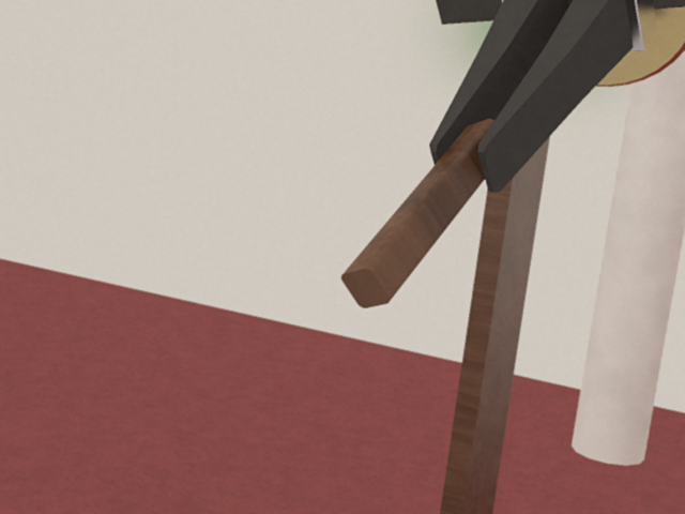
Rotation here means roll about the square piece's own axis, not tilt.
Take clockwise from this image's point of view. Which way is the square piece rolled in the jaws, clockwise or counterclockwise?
counterclockwise
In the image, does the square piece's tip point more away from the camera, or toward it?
toward
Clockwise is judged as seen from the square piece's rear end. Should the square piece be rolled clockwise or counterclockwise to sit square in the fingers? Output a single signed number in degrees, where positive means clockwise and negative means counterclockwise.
-18
